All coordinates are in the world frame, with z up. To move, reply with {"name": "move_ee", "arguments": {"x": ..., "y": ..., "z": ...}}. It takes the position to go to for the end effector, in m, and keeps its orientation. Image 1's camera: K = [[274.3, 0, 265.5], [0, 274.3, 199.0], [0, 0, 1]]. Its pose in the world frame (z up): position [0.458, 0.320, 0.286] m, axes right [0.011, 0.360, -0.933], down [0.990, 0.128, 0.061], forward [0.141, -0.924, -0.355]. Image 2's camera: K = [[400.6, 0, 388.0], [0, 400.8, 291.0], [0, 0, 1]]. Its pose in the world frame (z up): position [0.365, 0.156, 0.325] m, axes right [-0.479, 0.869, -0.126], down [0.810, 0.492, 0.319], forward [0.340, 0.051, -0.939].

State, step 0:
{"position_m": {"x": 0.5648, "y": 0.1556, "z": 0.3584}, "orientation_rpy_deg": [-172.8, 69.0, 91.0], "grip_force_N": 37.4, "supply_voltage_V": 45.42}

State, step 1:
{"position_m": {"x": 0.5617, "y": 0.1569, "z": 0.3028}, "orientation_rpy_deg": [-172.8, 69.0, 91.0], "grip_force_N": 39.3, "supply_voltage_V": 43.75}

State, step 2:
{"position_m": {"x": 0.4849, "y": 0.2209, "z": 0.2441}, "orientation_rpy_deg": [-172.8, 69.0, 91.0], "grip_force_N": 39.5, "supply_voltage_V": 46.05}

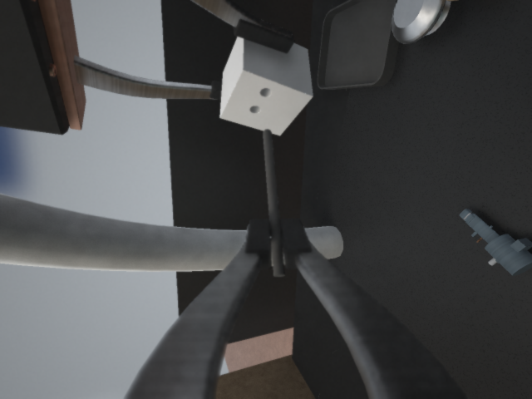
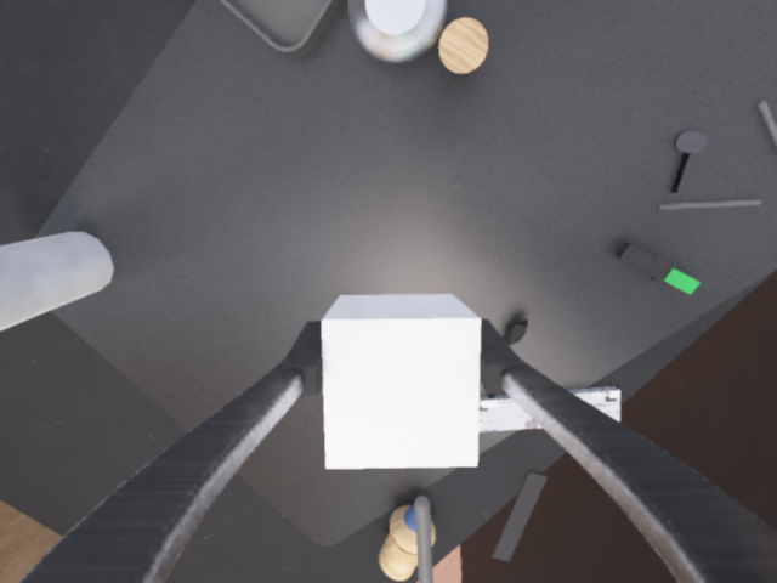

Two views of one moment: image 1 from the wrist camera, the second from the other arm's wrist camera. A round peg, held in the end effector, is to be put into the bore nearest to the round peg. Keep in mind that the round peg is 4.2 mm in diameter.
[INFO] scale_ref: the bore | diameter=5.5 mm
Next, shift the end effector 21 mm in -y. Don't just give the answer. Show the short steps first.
Now at {"x": 0.4849, "y": 0.2209, "z": 0.2441}
Move by {"x": 0.0000, "y": -0.0210, "z": 0.0000}
x: 0.4849 + 0.0000 = 0.4849
y: 0.2209 - 0.0210 = 0.1999
z: 0.2441 + 0.0000 = 0.2441
So: {"name": "move_ee", "arguments": {"x": 0.4849, "y": 0.1999, "z": 0.2441}}
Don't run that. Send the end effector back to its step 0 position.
{"name": "move_ee", "arguments": {"x": 0.5648, "y": 0.1556, "z": 0.3584}}
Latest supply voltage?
46.05 V
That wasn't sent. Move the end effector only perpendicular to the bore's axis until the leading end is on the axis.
{"name": "move_ee", "arguments": {"x": 0.4828, "y": 0.2239, "z": 0.2455}}
